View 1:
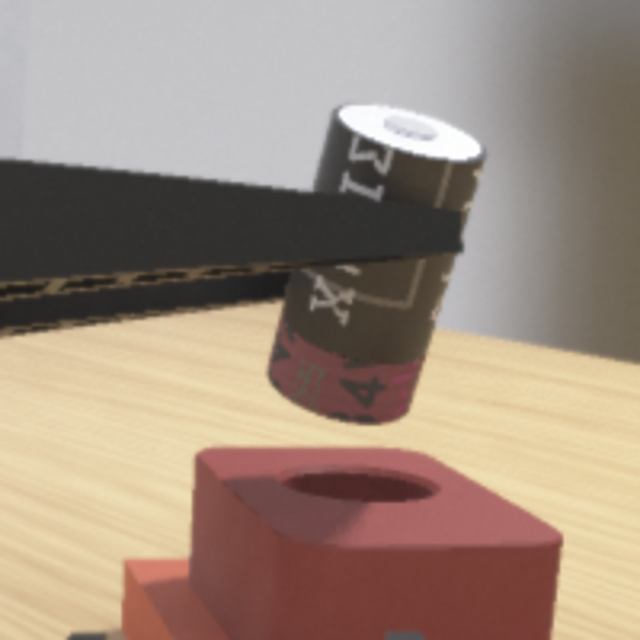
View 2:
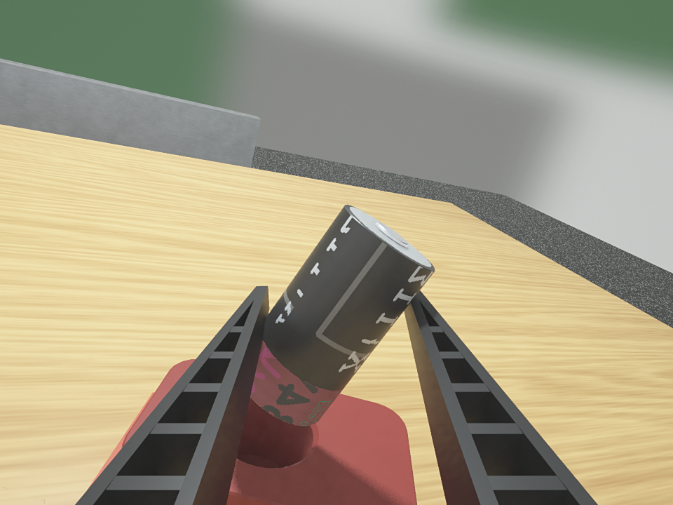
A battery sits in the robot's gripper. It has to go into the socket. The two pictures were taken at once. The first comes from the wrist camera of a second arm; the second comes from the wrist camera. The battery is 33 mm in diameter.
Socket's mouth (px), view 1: x=358, y=482
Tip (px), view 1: x=338, y=388
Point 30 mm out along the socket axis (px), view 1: x=367, y=350
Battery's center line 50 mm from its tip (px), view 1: x=396, y=179
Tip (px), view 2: x=279, y=387
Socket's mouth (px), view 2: x=266, y=426
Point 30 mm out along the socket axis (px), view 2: x=285, y=354
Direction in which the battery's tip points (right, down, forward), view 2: [-0.57, 0.79, 0.22]
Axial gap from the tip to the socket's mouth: 21.5 mm
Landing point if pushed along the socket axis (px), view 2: x=265, y=439
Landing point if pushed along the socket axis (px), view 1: x=331, y=483

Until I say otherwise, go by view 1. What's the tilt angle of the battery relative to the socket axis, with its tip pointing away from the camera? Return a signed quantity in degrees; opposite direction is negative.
+17

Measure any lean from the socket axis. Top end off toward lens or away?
toward

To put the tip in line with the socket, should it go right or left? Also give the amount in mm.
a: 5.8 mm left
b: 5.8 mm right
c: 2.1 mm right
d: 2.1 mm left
b

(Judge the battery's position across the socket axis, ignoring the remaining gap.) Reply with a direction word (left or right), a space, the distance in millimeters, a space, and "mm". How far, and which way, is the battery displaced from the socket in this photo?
left 5.8 mm

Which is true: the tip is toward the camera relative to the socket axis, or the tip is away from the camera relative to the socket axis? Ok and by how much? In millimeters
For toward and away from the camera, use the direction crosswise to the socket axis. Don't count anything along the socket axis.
Toward, 2.8 mm

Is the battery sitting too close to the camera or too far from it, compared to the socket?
Too close

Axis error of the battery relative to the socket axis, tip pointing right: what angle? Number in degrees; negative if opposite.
-11

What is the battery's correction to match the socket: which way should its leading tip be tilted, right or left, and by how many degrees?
Right, 11 degrees
